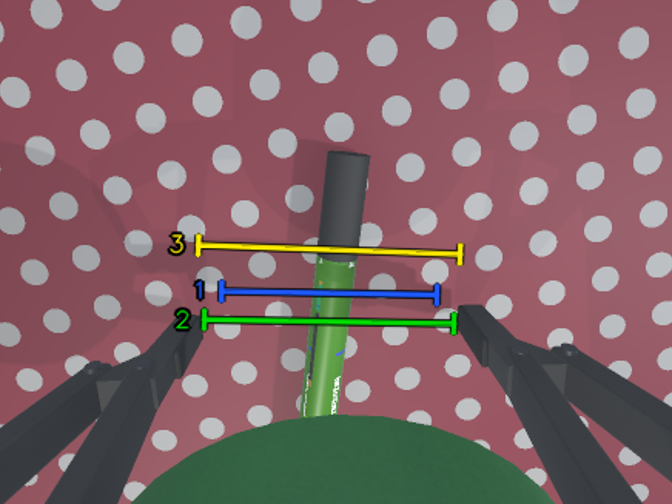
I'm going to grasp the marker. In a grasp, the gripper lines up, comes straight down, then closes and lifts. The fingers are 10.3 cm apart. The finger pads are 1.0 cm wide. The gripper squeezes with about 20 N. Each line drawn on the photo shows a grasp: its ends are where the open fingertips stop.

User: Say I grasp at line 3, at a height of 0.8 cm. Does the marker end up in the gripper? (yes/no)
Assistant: yes
